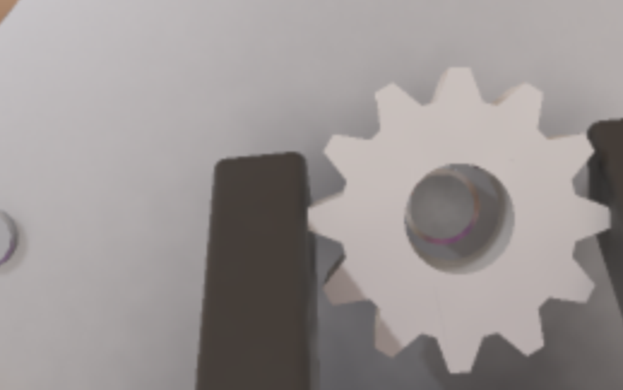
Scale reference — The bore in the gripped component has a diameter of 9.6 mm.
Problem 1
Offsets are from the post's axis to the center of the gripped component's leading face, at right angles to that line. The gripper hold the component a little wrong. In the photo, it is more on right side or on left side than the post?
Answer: Right side
